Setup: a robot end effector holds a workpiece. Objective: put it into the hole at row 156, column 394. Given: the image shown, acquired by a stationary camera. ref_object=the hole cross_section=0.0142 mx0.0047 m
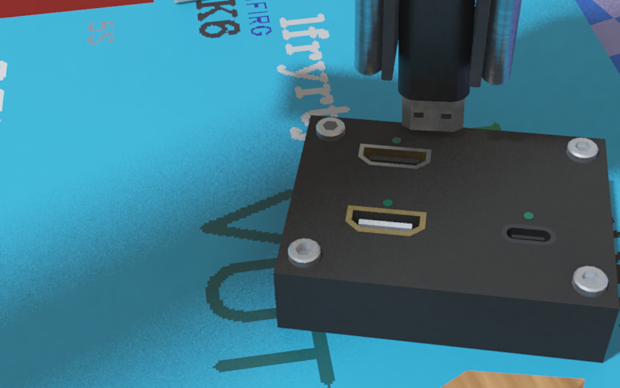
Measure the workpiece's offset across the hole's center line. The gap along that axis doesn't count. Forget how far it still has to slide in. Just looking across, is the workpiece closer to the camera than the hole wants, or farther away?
farther away

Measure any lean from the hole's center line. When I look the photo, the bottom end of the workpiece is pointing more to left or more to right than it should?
right

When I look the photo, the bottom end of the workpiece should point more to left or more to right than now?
left

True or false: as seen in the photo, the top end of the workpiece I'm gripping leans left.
True

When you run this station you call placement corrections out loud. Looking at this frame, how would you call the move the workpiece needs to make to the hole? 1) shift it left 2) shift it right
1

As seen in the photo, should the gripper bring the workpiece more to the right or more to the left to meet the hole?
It should bring it more to the left.

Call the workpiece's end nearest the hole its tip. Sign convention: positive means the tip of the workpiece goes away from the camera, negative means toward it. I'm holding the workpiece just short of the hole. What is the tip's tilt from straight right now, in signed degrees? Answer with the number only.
-8

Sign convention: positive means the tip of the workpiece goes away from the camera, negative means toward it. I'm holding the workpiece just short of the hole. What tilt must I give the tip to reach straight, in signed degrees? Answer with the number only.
8

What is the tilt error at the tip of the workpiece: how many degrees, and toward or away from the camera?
8° toward the camera
